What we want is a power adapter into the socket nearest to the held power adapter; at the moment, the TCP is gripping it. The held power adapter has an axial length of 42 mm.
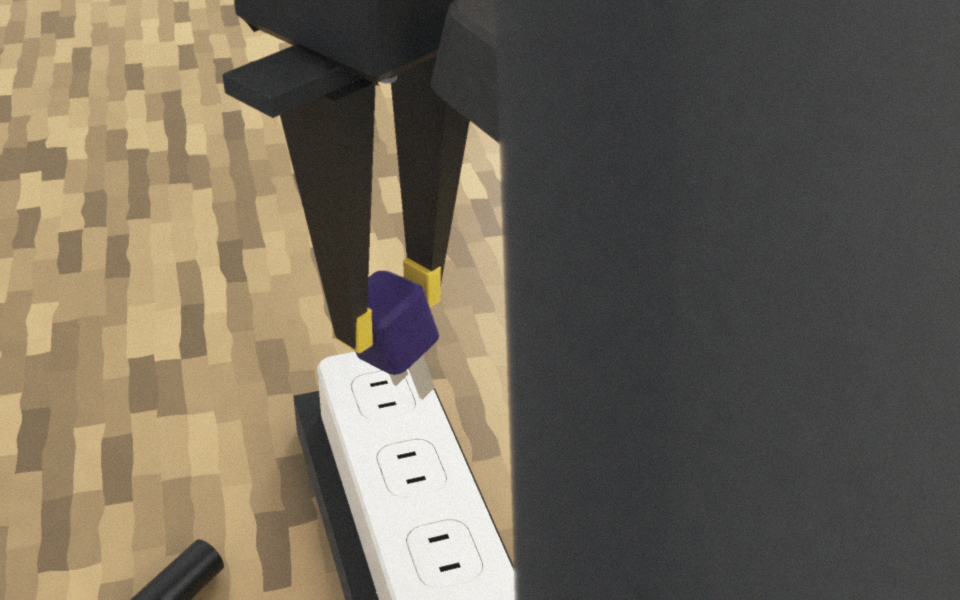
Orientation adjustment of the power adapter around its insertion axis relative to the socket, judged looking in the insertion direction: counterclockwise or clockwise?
clockwise
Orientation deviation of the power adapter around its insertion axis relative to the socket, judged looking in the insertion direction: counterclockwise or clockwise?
counterclockwise
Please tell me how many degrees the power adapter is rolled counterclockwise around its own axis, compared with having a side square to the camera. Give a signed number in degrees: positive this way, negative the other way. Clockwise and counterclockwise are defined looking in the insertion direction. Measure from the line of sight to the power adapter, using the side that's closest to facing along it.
31
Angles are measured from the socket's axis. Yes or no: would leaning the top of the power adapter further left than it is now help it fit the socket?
no
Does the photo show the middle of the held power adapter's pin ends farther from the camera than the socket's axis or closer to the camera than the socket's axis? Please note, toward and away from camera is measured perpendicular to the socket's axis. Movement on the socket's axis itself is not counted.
Closer
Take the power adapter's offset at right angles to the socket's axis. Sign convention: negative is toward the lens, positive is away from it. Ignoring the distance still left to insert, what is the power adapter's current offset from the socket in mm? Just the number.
-3
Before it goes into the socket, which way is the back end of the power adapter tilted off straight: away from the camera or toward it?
The back end is tilted 3° toward the camera.
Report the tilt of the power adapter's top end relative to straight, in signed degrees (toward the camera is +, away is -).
+3°
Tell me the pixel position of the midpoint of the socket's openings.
[411, 467]
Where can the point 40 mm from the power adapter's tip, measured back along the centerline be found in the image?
[380, 300]
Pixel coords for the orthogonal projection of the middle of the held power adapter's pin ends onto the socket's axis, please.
[409, 381]
